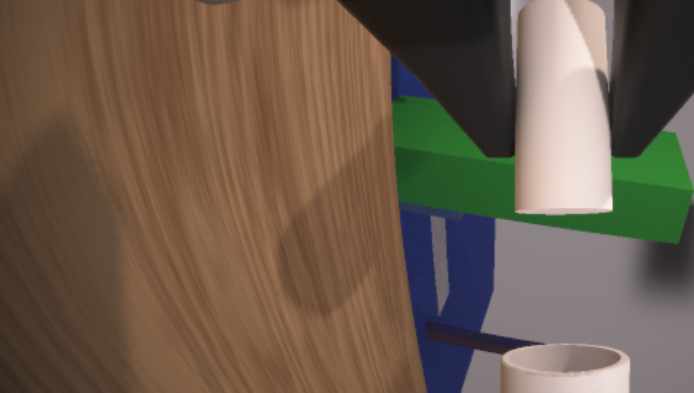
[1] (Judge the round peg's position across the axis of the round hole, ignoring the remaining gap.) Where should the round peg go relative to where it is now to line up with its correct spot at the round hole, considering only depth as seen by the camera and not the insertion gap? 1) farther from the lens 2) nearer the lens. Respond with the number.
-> 2
